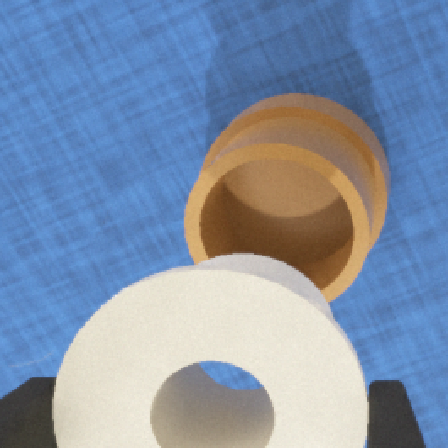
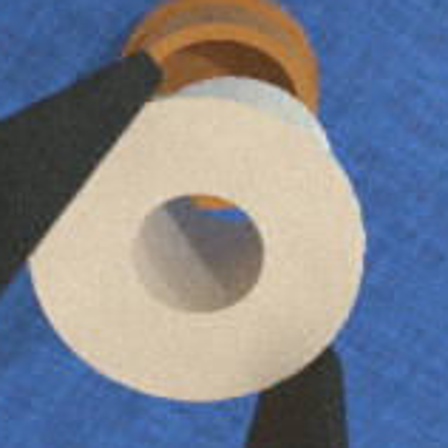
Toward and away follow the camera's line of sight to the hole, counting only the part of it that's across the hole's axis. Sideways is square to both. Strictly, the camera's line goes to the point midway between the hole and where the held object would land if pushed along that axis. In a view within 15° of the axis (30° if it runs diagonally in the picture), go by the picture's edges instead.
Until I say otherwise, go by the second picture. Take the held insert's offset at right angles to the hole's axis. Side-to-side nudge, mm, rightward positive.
-2.2 mm
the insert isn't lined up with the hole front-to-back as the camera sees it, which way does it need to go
back, away from the camera
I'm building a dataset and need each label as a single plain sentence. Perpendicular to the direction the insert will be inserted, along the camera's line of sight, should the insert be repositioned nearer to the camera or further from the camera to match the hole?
It should be repositioned further from the camera.
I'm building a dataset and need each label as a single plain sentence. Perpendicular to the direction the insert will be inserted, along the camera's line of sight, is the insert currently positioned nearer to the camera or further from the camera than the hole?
It is positioned nearer to the camera.
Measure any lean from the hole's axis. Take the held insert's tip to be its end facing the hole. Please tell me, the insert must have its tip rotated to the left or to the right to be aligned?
To the left.
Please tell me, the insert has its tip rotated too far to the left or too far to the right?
Too far to the right.
